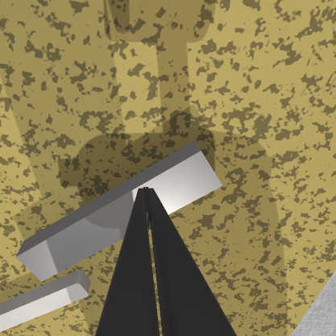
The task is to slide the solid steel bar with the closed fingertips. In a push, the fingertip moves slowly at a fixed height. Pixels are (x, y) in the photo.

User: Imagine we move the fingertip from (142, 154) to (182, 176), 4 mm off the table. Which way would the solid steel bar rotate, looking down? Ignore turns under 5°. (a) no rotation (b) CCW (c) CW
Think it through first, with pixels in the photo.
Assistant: In the photo, it goes mostly right.
The center of mass is at (112, 216). Projected to the push's height, it's at (113, 211).
The push's line passes above the center of mass.
Pushing right, above the center of mass, turns it clockwise.
Answer: c
